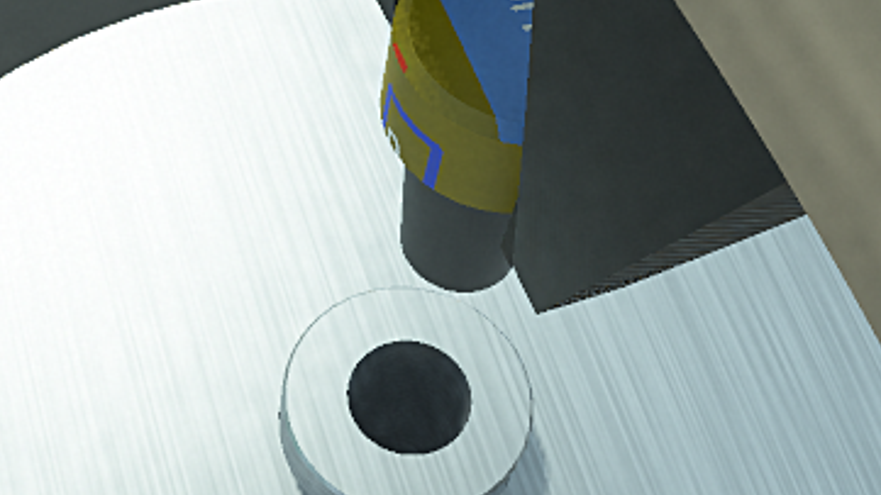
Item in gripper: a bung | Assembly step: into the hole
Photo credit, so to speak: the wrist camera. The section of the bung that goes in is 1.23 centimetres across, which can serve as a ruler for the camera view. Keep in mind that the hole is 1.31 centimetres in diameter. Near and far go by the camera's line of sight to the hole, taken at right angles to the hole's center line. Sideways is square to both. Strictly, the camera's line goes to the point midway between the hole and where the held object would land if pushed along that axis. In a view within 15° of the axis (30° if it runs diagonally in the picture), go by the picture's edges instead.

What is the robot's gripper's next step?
It's lined up and straight, so push it straight in.
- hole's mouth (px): [409, 396]
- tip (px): [459, 240]
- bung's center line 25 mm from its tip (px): [516, 50]
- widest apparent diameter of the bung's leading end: 119 px
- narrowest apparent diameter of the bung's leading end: 100 px
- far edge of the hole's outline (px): [426, 343]
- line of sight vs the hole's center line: 26°
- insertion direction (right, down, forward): [0.01, 0.45, 0.89]
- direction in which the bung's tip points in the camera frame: [0.01, 0.45, 0.89]

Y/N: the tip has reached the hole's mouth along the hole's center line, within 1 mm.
no
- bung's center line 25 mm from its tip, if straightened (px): [516, 50]
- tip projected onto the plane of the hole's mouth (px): [410, 395]
